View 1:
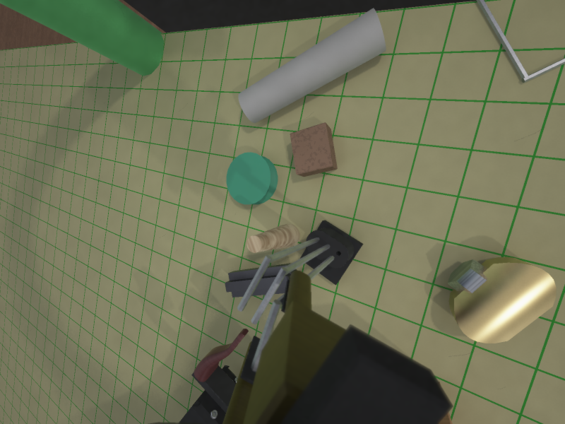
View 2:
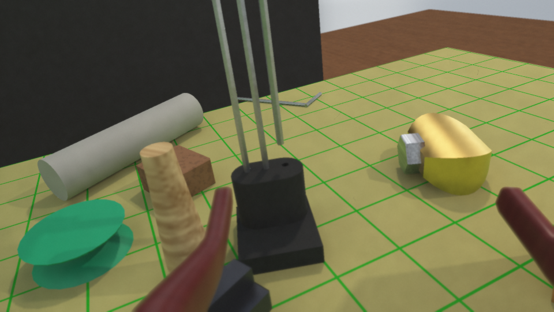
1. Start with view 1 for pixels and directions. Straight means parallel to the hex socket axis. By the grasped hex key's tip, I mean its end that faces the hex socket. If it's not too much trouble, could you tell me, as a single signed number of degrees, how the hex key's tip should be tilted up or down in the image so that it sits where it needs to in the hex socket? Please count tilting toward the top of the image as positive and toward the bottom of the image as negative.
-2°
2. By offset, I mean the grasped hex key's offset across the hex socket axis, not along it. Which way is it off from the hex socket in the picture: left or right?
Left
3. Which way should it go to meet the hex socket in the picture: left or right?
Right
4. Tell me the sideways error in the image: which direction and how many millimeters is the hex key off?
Left, 1.8 mm
